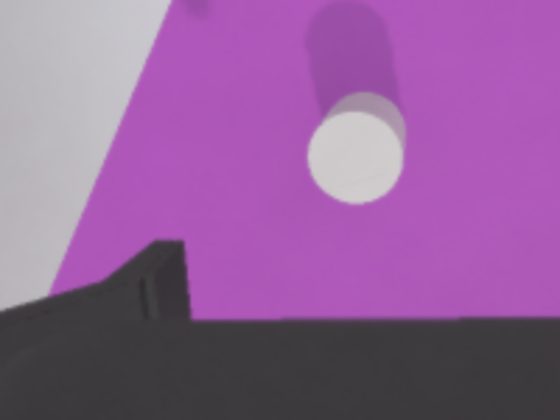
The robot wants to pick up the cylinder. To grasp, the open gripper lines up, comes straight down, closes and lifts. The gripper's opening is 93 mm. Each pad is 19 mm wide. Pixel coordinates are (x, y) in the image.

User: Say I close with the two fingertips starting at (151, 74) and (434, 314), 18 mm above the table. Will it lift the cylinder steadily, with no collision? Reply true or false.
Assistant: false
